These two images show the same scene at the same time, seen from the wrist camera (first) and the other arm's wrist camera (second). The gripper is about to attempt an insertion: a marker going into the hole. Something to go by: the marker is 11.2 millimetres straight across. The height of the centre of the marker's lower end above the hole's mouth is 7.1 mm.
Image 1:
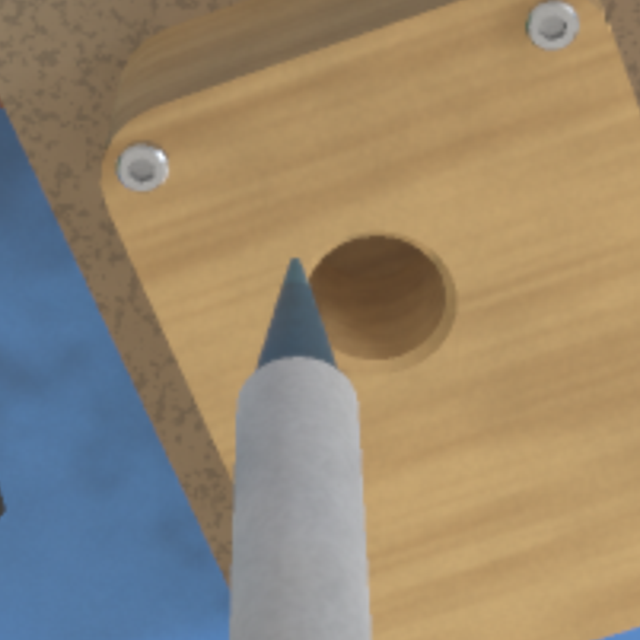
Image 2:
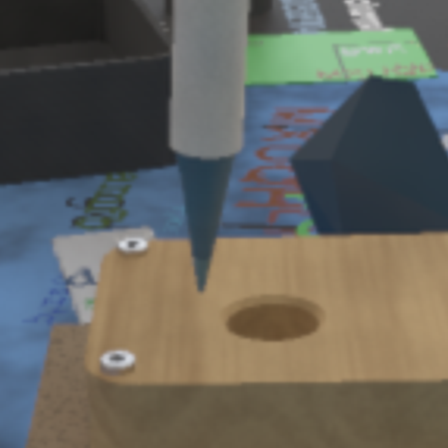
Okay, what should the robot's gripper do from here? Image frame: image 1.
Tilt the marker's rear end 4° towards the camera, pivoting on its leading end. Move the marker 8.3 mm right and 9.2 mm away from the camera. Then slide it straight in.
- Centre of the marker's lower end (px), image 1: [295, 262]
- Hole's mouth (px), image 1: [376, 304]
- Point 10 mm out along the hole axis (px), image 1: [379, 351]
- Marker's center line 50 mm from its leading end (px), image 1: [299, 592]
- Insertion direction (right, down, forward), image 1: [-0.01, -0.35, 0.94]
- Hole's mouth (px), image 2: [272, 317]
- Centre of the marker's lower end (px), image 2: [200, 291]
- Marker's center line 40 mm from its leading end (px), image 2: [209, 52]
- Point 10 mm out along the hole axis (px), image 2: [271, 260]
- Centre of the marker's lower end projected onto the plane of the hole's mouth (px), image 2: [202, 331]
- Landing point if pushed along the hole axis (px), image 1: [295, 230]

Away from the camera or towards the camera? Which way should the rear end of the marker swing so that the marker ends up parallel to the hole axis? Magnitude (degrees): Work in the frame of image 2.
Away, 1°
